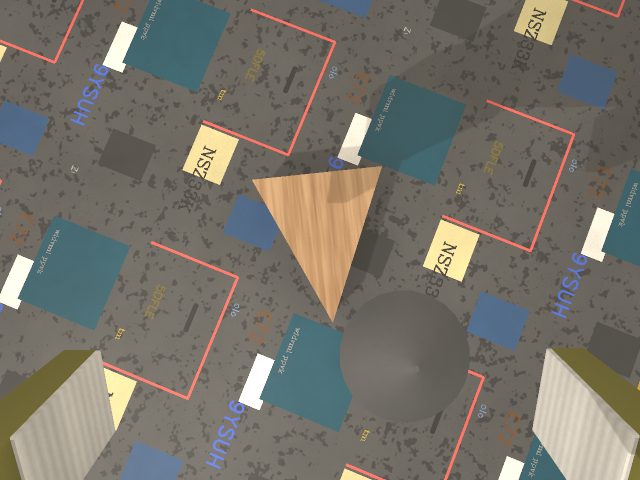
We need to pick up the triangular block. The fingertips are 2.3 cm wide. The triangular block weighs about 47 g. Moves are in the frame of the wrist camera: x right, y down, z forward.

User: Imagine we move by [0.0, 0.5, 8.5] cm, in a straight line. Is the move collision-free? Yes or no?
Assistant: Yes
